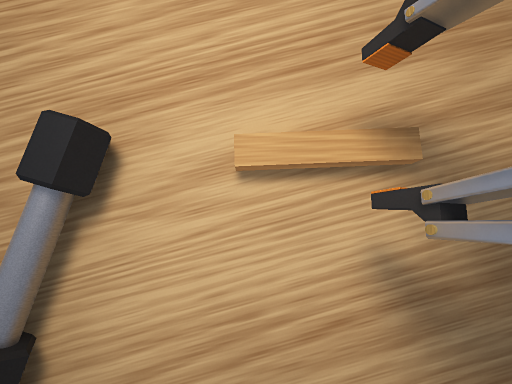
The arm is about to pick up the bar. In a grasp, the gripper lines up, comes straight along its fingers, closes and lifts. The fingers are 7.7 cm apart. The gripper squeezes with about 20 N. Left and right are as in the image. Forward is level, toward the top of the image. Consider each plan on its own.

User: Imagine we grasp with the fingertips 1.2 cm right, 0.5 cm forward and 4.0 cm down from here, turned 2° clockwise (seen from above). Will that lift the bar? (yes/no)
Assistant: yes

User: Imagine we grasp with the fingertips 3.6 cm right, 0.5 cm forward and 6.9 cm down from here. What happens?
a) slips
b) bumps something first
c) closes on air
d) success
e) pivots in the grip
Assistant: b

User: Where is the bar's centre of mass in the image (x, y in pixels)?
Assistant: [325, 149]

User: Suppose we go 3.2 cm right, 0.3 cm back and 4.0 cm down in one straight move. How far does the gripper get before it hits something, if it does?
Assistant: All the way

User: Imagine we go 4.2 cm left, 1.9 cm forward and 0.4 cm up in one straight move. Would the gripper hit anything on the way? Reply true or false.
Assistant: false

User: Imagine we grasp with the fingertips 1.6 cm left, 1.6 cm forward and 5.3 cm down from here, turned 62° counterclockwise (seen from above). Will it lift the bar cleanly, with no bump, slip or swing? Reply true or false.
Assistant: false

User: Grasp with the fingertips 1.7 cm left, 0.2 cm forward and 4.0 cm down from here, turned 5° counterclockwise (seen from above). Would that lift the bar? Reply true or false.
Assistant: true

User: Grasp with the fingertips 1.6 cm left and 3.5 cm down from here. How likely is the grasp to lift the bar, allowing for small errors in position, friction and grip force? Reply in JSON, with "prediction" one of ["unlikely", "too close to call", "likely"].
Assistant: {"prediction": "too close to call"}

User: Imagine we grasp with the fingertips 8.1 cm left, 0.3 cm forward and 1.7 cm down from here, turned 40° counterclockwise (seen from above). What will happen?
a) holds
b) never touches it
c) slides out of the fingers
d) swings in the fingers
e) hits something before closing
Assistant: b

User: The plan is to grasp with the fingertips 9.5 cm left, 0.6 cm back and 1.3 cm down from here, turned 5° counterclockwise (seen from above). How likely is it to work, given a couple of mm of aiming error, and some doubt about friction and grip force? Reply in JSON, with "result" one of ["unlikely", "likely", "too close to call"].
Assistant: {"result": "unlikely"}
